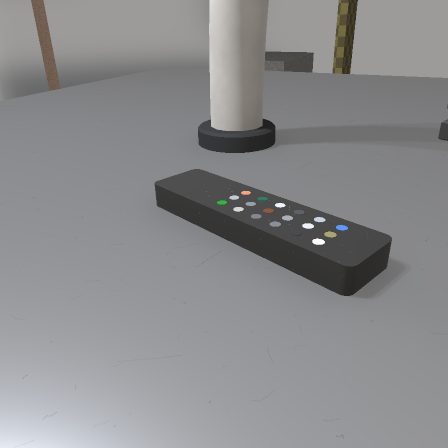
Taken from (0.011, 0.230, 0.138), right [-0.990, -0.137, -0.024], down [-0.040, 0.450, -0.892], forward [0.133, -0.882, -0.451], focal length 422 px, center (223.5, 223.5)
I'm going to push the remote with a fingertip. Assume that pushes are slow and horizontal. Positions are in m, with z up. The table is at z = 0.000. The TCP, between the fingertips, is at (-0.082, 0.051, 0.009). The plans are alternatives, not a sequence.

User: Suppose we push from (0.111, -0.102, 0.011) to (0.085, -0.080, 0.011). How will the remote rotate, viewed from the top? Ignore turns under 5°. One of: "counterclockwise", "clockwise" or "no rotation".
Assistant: no rotation

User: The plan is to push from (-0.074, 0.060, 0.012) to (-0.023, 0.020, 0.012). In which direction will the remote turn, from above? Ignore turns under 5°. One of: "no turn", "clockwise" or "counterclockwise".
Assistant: no turn

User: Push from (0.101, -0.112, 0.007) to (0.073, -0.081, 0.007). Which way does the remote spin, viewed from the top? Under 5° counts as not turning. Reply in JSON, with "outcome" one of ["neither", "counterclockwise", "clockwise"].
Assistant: {"outcome": "neither"}

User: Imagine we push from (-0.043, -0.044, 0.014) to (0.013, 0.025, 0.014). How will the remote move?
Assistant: It slides, and turns clockwise by about 35° (seen from above).

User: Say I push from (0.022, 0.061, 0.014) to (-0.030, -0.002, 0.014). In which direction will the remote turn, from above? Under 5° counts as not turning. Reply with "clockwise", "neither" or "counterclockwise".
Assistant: counterclockwise

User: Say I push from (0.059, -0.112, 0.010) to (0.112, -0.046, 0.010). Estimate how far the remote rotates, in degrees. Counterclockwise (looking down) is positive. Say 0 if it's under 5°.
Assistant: 32

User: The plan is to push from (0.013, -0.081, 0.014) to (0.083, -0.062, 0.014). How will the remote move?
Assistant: It slides, and turns counterclockwise by about 20° (seen from above).

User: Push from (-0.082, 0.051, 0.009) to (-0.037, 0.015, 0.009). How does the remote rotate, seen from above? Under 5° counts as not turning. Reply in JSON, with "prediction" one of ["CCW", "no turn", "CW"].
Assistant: {"prediction": "no turn"}
